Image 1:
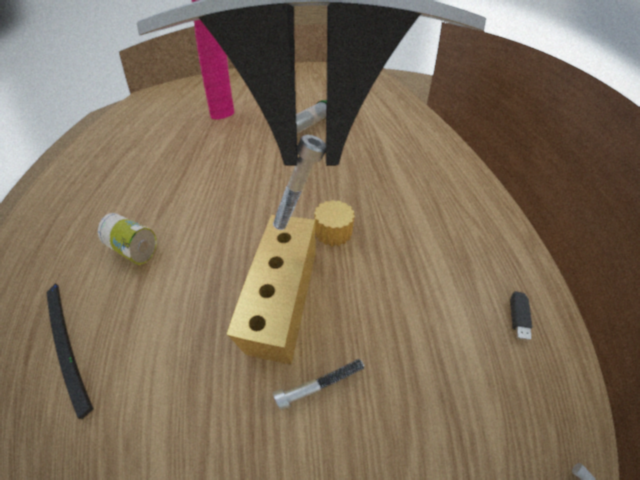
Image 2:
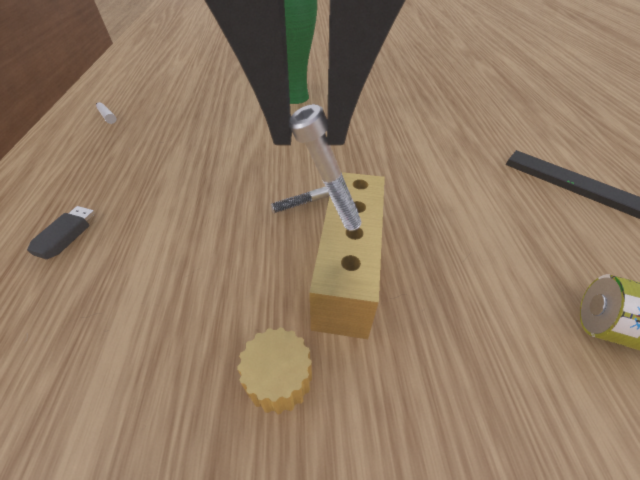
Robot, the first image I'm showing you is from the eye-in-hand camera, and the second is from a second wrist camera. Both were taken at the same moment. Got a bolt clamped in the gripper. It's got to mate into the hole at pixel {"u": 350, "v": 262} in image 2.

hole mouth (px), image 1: (284, 237)
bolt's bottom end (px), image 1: (279, 225)
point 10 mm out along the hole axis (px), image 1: (282, 227)
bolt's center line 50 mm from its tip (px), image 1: (310, 152)
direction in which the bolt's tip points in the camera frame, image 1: [-0.37, 0.60, 0.71]
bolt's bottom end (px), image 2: (353, 224)
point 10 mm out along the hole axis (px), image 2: (352, 249)
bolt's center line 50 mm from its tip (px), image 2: (310, 128)
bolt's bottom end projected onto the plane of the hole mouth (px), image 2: (349, 251)
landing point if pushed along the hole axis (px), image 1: (282, 246)

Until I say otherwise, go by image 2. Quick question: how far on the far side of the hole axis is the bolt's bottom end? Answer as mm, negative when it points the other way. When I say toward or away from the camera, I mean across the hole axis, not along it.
+7.2

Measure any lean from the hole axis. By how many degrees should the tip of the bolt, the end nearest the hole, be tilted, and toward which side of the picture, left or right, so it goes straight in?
21° to the left

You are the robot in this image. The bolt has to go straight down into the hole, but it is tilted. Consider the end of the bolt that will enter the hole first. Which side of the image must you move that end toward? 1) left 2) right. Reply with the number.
1

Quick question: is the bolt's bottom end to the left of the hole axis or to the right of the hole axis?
left

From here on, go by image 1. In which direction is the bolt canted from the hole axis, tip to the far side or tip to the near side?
far side

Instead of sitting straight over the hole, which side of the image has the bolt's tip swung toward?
Left

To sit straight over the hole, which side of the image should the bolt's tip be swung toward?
Right
